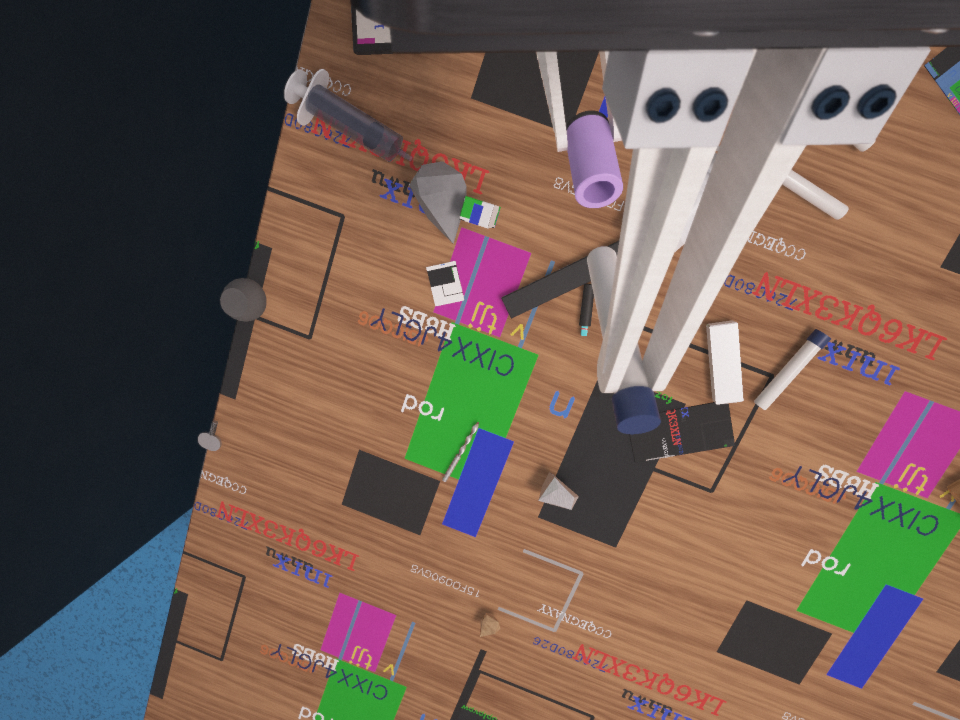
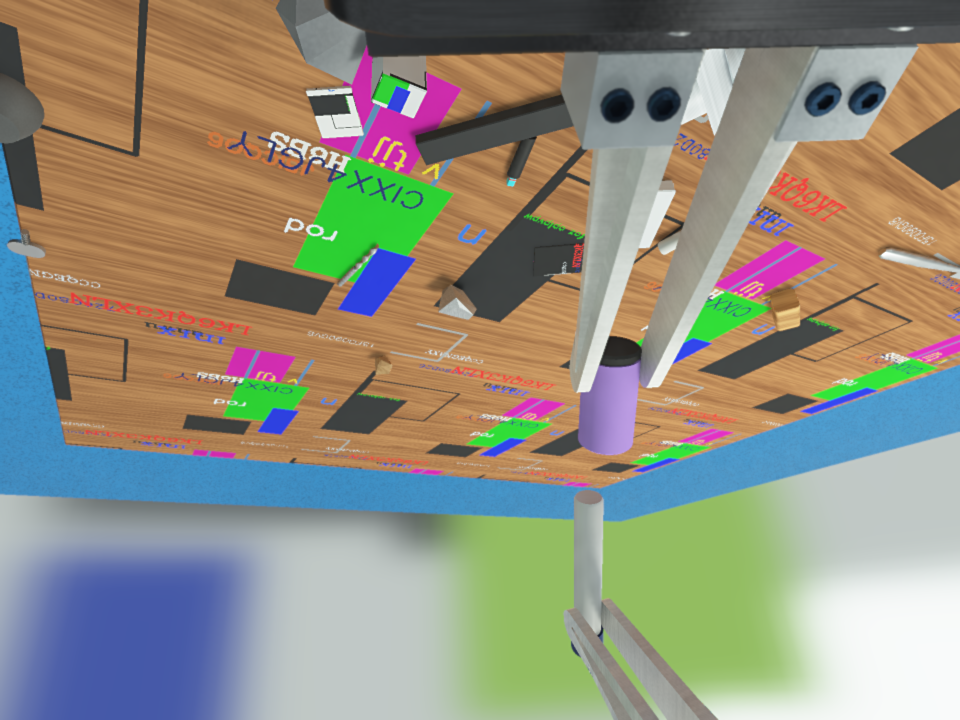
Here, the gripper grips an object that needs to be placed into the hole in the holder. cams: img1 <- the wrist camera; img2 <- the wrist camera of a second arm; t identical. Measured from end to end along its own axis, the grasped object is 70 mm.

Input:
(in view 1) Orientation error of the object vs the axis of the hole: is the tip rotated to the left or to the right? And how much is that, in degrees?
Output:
left, 2°

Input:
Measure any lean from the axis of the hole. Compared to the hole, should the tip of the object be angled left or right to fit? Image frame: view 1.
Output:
Right.

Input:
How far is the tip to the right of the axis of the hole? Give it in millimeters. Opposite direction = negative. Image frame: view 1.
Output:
-3.7

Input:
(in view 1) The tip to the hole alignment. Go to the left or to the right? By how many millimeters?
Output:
right, 3.7 mm

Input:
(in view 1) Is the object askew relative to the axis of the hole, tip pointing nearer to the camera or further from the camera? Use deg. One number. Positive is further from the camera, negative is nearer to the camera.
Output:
+6

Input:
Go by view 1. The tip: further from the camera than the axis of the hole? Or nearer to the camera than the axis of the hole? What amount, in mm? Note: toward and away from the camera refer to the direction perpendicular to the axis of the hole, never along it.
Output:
further, 3.5 mm
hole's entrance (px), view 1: (599, 192)
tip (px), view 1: (601, 255)
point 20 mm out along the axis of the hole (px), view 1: (607, 233)
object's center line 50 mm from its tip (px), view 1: (626, 369)
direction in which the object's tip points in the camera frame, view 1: [-0.04, -0.83, 0.55]
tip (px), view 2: (588, 497)
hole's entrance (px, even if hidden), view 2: (605, 440)
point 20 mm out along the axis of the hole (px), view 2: (601, 487)
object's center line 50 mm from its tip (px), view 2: (587, 607)
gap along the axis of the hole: 26.8 mm
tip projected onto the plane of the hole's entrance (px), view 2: (592, 434)
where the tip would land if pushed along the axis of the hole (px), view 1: (590, 200)

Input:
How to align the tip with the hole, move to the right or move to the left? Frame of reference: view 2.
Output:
right

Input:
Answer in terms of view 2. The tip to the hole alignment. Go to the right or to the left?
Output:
right

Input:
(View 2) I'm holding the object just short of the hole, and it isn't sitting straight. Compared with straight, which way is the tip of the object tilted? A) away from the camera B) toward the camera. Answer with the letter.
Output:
A

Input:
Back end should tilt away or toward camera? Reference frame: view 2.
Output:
away
